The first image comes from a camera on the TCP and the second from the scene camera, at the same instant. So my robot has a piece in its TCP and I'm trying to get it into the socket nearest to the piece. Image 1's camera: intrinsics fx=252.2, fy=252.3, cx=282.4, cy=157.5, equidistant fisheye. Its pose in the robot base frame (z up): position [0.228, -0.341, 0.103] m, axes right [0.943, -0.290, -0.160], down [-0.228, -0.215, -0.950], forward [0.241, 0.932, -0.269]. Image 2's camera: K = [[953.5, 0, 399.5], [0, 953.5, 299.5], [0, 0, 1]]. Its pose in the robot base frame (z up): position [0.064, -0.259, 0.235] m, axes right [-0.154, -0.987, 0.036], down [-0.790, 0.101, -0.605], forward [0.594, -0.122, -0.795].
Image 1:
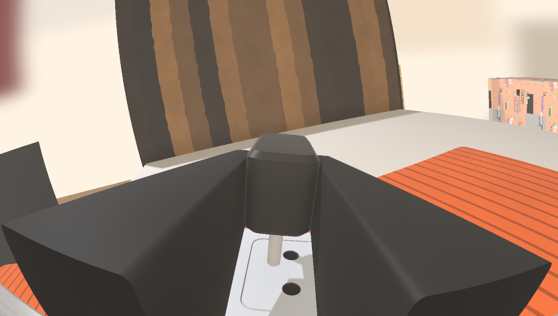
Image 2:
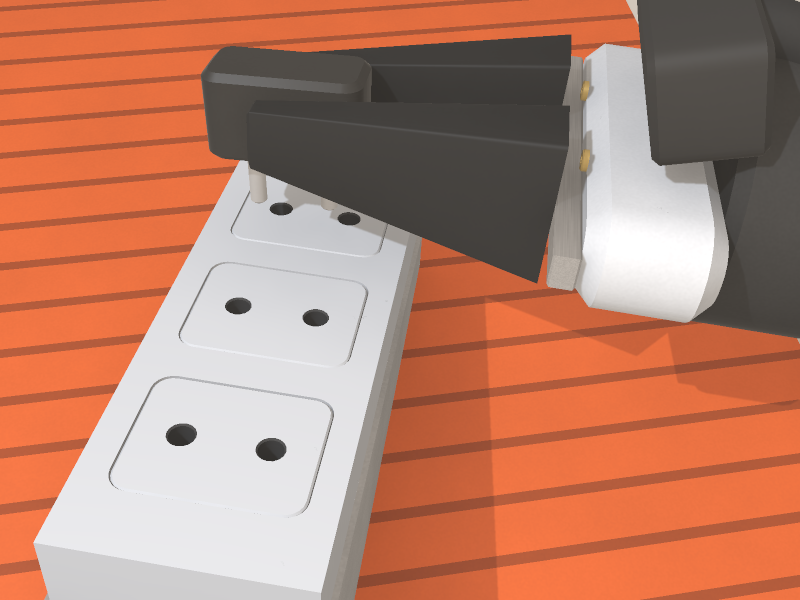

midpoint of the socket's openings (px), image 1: (291, 270)
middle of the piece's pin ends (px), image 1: (274, 248)
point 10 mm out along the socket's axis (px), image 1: (293, 249)
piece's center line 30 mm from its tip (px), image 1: (281, 169)
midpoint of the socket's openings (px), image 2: (315, 213)
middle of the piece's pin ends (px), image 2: (294, 203)
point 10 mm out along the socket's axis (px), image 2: (315, 183)
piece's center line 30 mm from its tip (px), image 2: (288, 99)
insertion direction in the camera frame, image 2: [-0.07, 0.77, 0.64]
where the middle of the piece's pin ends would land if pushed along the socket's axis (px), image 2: (294, 225)
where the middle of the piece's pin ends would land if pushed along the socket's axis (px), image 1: (273, 262)
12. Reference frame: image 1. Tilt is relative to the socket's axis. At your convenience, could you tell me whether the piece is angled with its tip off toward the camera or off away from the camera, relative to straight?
Toward
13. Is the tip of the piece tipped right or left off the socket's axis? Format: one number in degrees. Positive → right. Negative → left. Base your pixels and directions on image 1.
-1
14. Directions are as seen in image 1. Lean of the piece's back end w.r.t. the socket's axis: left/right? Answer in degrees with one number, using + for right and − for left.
1
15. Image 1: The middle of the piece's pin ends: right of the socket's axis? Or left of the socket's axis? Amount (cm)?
left, 0.67 cm
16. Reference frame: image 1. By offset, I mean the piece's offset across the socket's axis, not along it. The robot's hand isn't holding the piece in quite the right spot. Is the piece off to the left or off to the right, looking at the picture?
It's off to the left.
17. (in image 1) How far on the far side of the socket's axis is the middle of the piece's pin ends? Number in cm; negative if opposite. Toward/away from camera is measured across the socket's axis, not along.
0.40
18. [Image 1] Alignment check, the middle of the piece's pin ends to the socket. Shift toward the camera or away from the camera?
toward
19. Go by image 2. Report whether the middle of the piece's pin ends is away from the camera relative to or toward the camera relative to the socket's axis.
toward
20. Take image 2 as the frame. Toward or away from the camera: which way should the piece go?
Away from the camera
